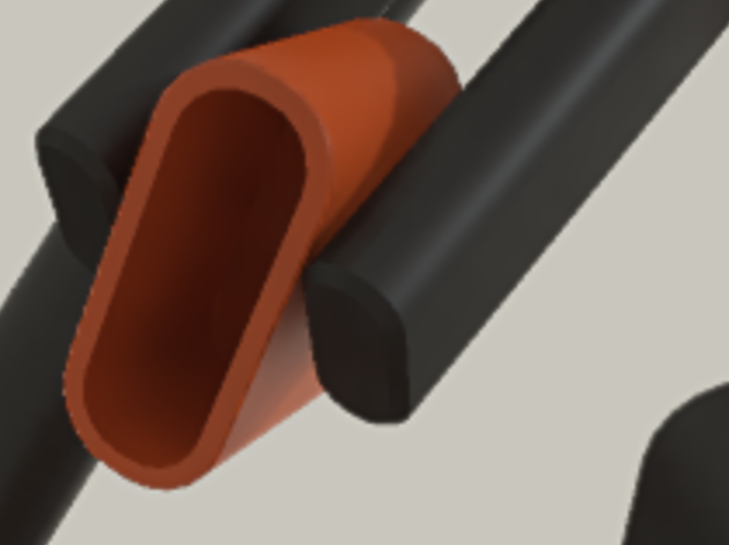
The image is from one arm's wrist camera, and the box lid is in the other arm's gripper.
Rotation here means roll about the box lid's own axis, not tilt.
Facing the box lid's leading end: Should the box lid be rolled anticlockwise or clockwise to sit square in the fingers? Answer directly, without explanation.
anticlockwise
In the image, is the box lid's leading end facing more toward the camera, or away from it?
toward
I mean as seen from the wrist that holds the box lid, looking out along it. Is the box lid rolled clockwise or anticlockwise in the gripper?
anticlockwise
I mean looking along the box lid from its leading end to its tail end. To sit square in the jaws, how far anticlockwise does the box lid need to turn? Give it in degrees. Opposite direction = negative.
6
